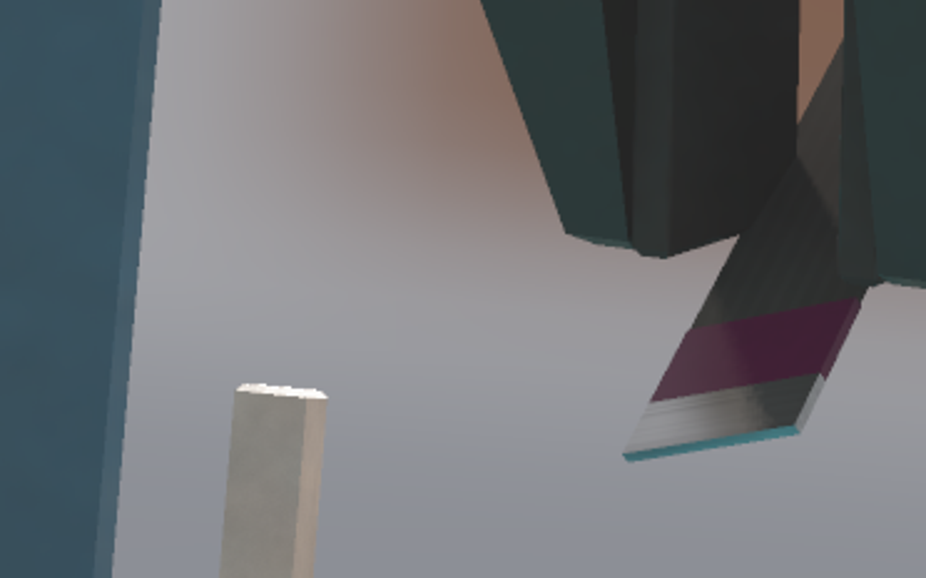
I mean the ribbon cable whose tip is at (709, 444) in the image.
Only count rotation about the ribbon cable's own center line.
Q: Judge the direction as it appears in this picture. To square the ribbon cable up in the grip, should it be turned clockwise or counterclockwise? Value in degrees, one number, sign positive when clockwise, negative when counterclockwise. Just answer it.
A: 18

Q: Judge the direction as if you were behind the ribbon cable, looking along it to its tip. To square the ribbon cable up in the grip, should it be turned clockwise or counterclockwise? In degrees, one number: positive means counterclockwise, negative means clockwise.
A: 18

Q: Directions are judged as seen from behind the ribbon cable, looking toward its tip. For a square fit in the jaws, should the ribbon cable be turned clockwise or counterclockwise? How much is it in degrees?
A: 18° counterclockwise

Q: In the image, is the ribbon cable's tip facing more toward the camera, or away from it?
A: toward

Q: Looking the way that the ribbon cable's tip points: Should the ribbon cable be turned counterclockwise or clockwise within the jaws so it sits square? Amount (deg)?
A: 18° counterclockwise
